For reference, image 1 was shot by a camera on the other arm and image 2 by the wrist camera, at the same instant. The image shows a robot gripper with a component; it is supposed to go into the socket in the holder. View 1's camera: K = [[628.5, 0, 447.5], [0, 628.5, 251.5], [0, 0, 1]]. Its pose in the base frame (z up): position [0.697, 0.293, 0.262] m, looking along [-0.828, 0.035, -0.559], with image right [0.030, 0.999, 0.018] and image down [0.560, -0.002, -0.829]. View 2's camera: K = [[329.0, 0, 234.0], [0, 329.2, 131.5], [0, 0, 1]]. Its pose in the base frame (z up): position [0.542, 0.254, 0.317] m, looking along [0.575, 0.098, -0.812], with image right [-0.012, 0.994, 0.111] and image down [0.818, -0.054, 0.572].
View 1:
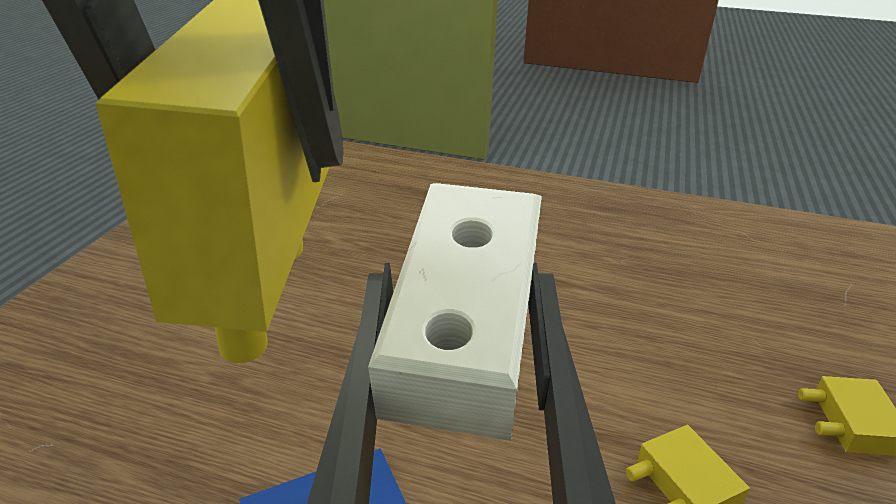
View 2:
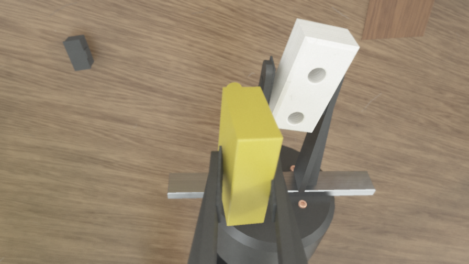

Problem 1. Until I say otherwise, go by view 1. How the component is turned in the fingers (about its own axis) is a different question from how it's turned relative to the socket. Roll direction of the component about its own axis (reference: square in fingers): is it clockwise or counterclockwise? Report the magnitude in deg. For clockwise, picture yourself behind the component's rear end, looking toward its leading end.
7 degrees clockwise

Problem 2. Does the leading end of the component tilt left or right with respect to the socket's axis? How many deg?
6 degrees left

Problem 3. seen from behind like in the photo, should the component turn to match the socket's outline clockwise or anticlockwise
clockwise

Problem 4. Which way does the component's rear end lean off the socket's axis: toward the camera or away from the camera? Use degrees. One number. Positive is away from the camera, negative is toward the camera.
4
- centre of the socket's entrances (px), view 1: x=461, y=276
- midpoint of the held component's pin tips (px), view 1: x=265, y=295
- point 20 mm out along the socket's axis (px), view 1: x=462, y=182
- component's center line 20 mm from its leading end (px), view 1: x=252, y=190
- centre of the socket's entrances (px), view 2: x=305, y=98
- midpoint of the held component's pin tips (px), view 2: x=231, y=112
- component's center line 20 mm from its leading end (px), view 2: x=239, y=143
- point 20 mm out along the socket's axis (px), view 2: x=317, y=131
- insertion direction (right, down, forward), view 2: [-0.08, -0.70, 0.71]
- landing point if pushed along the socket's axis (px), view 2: x=230, y=109
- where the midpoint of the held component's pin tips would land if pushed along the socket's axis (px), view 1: x=267, y=303

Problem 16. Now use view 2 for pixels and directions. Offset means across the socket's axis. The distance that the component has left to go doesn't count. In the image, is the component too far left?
Yes

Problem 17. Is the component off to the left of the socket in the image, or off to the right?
It's off to the left.
